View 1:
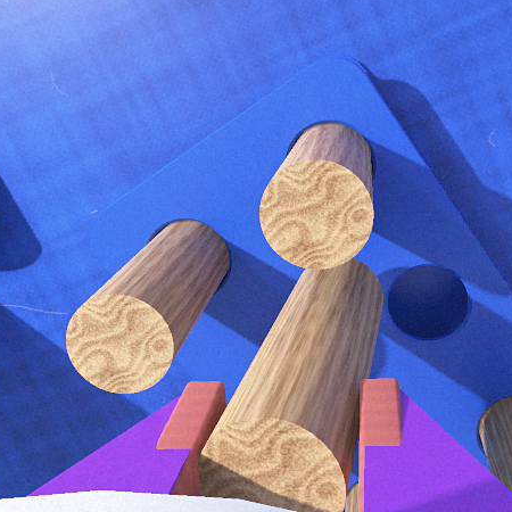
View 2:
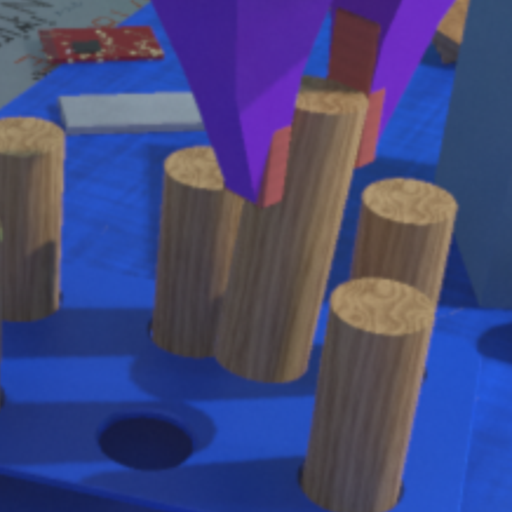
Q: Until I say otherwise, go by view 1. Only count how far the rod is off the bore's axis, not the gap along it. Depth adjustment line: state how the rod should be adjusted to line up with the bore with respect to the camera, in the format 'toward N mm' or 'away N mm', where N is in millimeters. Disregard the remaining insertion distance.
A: away 11.5 mm
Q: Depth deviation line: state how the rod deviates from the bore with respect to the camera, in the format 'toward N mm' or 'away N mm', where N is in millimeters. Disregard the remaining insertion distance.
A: toward 11.5 mm
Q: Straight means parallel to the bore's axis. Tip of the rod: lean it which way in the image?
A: Left
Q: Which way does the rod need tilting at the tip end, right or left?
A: Left
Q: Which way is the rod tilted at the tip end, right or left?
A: Right
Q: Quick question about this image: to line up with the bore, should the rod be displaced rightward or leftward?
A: It should be displaced rightward.
